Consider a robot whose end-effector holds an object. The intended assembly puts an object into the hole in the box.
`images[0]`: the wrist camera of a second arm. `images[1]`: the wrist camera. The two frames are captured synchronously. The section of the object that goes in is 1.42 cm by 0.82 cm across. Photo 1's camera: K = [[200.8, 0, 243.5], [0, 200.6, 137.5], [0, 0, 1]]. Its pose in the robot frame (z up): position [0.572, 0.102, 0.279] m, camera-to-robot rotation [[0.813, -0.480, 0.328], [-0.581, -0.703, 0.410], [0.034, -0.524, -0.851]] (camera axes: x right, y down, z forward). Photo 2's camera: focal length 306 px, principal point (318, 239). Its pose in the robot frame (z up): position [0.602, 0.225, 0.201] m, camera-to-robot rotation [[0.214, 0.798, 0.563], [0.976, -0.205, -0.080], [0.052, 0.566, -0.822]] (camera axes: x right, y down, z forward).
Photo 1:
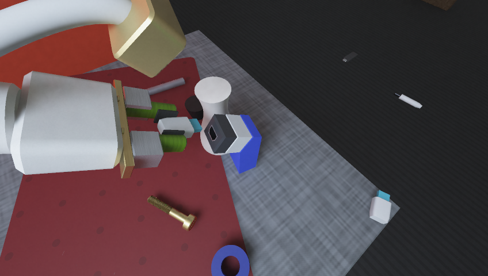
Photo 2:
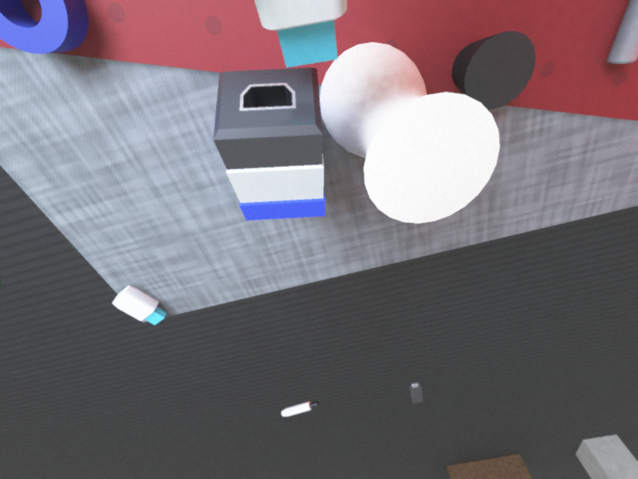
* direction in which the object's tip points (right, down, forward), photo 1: [0.69, -0.13, 0.72]

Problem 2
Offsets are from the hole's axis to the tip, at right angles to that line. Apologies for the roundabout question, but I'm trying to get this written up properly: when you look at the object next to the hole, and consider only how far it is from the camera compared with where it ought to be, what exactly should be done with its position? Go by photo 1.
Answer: Move it closer to the camera
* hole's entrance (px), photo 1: (212, 133)
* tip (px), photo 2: (311, 54)
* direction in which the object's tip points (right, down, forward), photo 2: [0.14, 0.39, 0.91]
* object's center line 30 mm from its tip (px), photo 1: (171, 128)
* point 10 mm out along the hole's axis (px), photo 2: (262, 66)
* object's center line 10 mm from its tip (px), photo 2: (304, 16)
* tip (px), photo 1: (198, 126)
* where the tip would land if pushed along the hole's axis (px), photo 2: (312, 85)
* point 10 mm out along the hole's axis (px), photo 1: (204, 133)
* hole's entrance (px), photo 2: (267, 96)
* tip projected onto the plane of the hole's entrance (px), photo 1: (206, 126)
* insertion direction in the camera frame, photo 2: [0.00, 0.39, 0.92]

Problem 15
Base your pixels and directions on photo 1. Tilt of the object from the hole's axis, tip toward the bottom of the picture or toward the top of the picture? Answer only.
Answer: up

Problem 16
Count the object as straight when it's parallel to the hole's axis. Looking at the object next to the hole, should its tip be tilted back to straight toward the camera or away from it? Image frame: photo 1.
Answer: Its tip should be tilted back toward the camera.

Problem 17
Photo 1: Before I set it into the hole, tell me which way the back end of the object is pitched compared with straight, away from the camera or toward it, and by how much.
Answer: Toward the camera by 4.8°

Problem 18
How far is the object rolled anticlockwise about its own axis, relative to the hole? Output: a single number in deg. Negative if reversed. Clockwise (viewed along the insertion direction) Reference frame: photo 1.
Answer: -0.8
